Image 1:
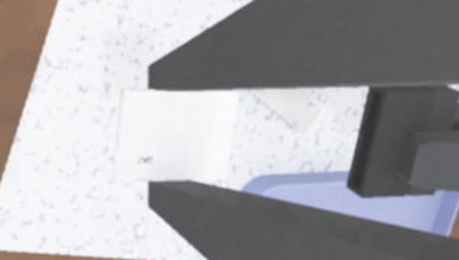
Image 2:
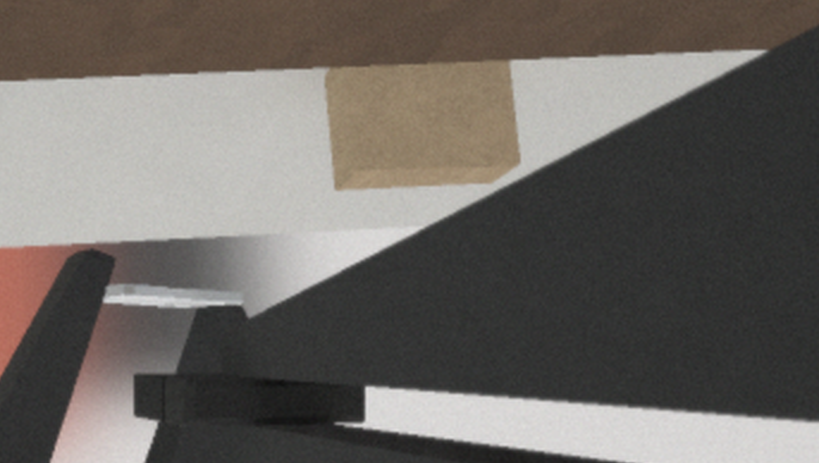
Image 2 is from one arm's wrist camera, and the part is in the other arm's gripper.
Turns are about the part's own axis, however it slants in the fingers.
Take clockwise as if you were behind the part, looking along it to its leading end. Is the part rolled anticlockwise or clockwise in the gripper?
Clockwise

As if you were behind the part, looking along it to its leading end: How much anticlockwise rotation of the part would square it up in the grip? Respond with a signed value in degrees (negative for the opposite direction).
16

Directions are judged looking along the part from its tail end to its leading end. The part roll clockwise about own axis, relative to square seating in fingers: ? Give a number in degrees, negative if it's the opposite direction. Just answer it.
16
